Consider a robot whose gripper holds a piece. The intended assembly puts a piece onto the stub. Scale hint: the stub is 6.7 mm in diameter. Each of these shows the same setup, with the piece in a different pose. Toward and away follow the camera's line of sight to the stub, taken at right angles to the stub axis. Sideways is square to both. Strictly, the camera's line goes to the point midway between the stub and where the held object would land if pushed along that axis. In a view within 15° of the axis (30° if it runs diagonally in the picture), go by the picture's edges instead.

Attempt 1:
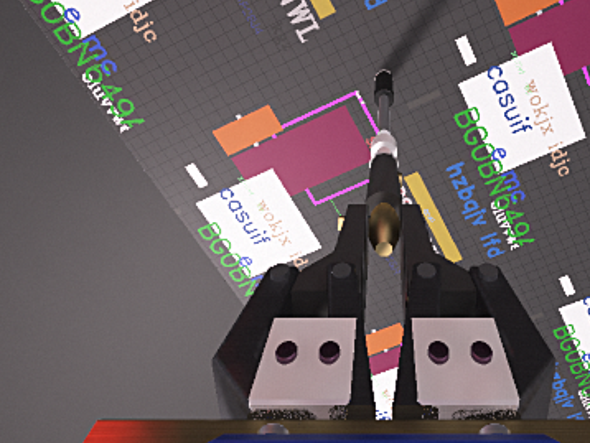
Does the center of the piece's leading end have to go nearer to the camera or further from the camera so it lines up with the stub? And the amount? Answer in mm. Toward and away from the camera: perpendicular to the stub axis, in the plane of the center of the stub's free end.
0.0 mm
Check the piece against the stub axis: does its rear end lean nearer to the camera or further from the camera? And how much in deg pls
0°
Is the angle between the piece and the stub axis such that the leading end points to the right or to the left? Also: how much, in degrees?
0°

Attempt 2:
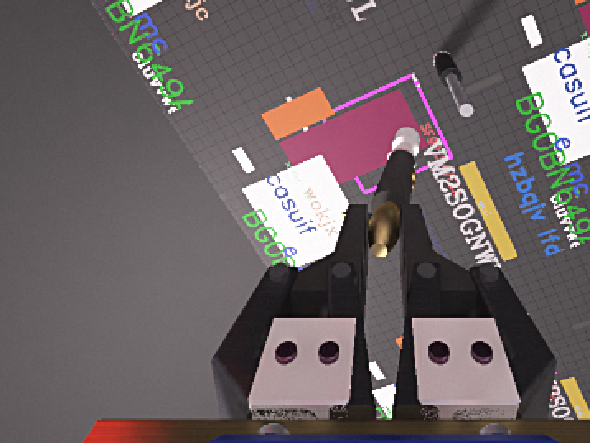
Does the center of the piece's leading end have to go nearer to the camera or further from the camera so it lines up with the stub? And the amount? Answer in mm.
Nearer, 7.7 mm
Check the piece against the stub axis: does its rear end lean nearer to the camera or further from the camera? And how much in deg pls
Further, 2°
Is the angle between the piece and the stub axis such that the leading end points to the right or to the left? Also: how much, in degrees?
Right, 8°

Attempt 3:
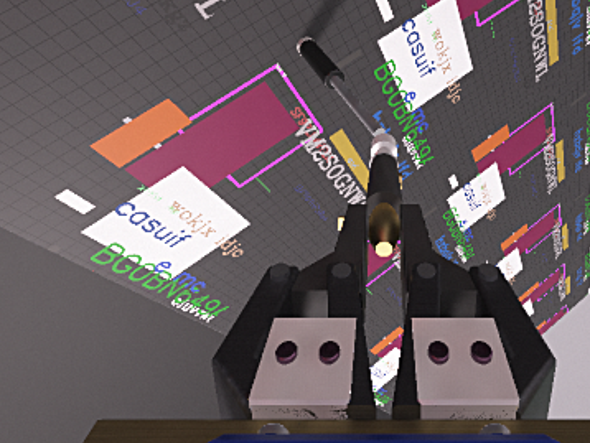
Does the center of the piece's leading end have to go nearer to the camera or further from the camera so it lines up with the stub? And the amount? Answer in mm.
Further, 2.8 mm
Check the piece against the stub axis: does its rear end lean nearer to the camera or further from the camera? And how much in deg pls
Nearer, 28°
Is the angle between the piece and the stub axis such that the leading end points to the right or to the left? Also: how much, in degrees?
Right, 15°

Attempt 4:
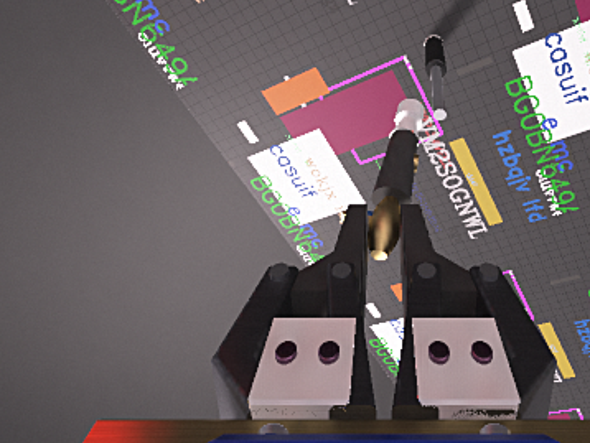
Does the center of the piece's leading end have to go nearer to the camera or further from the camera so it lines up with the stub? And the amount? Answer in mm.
Further, 10.6 mm
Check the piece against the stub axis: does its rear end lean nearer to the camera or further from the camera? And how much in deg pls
Further, 9°
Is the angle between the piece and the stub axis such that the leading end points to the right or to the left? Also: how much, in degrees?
Right, 6°

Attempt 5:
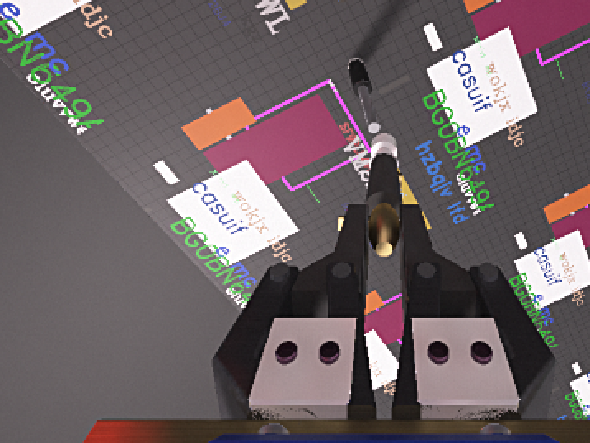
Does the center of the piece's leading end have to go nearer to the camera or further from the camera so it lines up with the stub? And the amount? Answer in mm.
Further, 2.7 mm
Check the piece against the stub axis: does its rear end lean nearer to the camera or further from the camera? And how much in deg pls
Nearer, 6°
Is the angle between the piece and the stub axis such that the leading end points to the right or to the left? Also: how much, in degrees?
Right, 7°

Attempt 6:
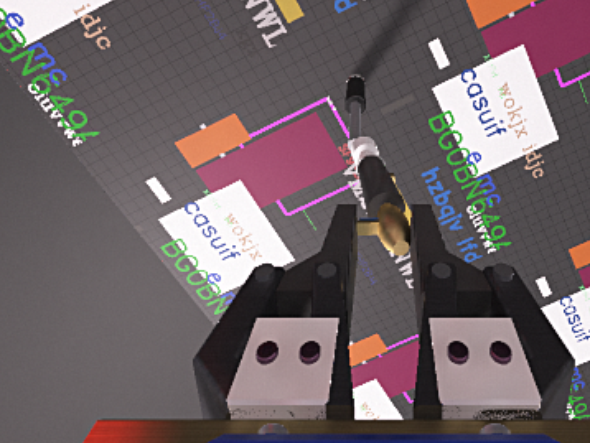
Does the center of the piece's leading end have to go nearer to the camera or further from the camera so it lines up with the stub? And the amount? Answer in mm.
Nearer, 0.1 mm
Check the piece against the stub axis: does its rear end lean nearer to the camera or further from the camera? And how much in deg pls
Nearer, 1°
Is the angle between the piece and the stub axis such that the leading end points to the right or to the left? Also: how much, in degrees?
Left, 8°

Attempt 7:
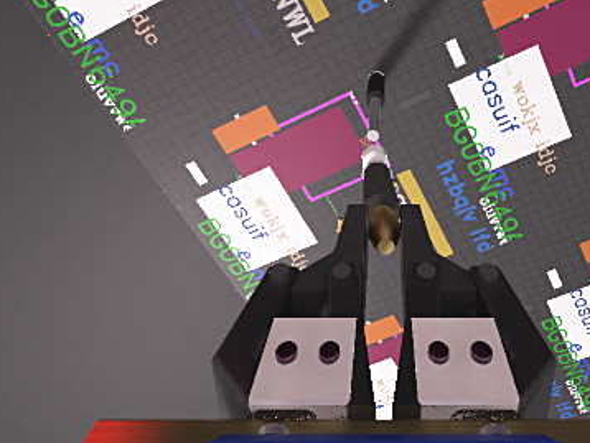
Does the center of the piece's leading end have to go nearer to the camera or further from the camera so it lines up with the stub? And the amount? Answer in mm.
Nearer, 0.8 mm
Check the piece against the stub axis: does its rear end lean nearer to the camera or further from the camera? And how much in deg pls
Nearer, 6°
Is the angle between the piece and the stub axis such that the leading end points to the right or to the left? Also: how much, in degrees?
Left, 4°

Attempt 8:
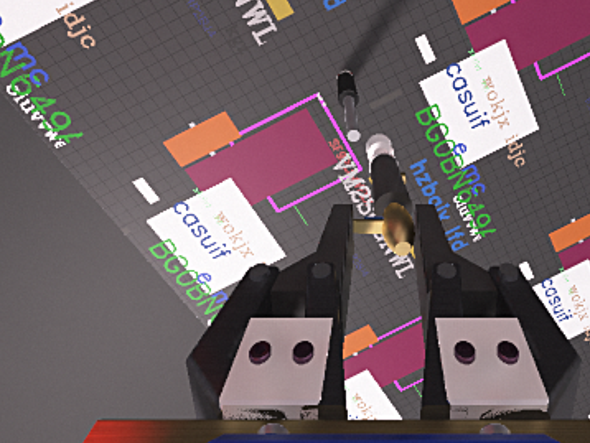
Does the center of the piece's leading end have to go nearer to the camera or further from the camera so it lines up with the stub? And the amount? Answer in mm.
Nearer, 3.0 mm
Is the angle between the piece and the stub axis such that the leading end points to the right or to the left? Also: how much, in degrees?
Right, 1°
